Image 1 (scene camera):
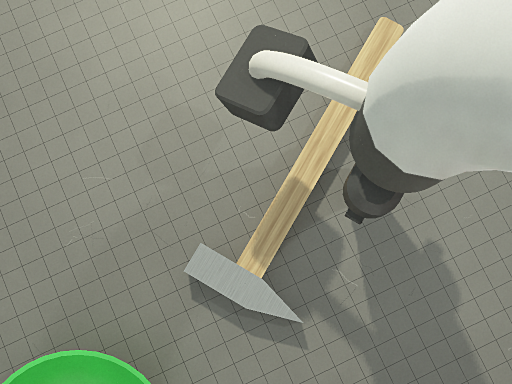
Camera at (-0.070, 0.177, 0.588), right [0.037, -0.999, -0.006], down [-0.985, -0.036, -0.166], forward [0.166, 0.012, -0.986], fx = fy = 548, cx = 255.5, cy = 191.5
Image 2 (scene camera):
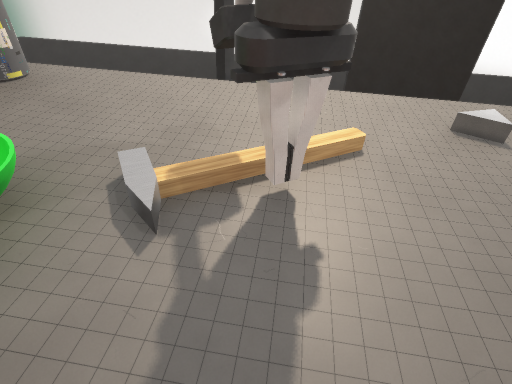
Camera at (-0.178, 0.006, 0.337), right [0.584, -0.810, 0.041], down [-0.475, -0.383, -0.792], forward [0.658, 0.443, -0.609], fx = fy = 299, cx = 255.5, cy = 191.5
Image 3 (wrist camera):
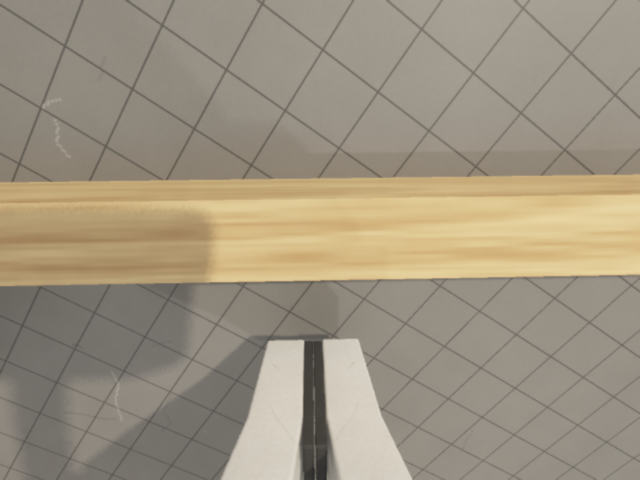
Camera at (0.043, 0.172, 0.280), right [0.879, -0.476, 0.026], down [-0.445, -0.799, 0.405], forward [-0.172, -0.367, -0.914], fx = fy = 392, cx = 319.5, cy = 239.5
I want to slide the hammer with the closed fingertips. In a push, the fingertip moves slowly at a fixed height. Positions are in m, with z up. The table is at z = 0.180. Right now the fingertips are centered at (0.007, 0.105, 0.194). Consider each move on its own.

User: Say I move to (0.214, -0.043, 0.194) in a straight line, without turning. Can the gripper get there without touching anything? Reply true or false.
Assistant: true

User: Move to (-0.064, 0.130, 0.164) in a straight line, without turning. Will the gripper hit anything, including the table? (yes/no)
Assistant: yes

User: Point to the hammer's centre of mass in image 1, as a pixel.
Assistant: (249, 263)

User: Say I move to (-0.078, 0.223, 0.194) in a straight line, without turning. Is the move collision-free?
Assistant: No.

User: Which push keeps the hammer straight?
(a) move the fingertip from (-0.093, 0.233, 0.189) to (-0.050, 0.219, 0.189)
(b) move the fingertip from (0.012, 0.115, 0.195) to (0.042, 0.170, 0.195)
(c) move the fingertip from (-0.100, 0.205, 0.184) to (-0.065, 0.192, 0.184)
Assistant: (c)

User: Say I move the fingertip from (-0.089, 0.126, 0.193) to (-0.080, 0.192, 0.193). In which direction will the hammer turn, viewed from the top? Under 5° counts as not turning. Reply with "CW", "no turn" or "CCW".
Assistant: CW

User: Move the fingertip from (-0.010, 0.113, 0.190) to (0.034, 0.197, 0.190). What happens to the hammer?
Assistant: It slides, and turns counterclockwise by about 45° (seen from above).

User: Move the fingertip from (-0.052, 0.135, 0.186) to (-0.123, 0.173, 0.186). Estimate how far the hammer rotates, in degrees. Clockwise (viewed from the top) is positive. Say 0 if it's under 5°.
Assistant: 39

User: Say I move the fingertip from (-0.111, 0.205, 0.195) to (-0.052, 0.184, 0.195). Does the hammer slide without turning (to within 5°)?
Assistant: Yes

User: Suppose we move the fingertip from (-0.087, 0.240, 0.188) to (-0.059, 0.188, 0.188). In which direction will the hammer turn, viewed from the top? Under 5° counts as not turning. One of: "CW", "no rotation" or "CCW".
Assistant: no rotation
